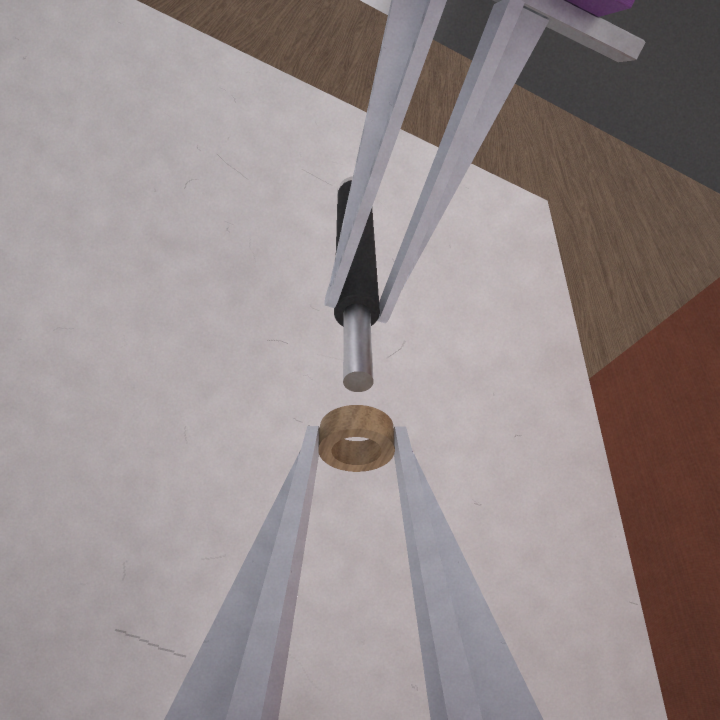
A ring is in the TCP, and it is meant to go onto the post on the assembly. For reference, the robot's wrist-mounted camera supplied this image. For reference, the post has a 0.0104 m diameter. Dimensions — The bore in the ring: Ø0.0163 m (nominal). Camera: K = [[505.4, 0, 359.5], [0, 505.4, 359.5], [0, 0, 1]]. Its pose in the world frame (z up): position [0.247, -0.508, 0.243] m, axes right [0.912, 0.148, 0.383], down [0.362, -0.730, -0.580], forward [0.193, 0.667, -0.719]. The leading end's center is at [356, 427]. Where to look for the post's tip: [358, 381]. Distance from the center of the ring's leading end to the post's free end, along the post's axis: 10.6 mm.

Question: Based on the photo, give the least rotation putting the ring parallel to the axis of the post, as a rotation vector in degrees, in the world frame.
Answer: [-2, 0, 0]

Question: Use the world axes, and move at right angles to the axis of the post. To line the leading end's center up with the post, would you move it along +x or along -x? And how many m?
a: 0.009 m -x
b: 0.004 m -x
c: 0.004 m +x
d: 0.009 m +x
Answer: b

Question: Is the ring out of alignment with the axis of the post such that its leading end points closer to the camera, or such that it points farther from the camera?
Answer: Closer

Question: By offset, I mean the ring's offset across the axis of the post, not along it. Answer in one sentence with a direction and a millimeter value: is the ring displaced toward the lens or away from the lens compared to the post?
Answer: It is displaced 11 mm away from the lens.

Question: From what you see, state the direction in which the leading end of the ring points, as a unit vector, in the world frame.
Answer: [-0.13, 0.99, -0.08]

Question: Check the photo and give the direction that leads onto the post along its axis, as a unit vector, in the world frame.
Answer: [-0.13, 0.98, -0.12]

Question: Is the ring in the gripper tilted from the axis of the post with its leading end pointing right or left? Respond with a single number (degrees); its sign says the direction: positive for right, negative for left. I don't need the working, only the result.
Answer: 1

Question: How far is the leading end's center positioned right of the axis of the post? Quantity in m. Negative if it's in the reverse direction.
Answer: -0.001

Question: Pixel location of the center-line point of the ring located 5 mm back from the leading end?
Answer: [356, 439]

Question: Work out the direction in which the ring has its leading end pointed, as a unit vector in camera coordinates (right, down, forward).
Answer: [0.00, -0.72, 0.69]

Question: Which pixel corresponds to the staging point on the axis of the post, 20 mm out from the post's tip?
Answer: [359, 428]

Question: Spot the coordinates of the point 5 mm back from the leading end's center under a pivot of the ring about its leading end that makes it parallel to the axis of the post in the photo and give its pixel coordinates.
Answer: [356, 439]

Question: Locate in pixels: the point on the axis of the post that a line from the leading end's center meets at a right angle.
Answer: [358, 405]

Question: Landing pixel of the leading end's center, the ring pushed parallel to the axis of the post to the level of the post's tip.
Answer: [356, 403]
